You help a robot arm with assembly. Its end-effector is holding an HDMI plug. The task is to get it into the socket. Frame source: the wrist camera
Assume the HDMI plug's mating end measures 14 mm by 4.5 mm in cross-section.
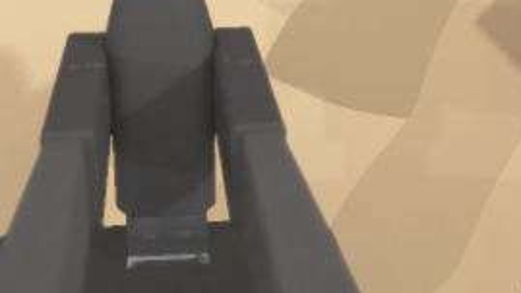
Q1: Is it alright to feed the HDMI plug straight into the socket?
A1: Yes. It's lined up and straight, so slide it straight in.
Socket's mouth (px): (168, 257)
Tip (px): (167, 249)
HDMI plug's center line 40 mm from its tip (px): (159, 32)
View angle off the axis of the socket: 57°
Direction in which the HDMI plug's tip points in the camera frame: [0.03, 0.96, 0.26]
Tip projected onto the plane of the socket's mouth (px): (168, 257)
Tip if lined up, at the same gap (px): (167, 249)
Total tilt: 0°
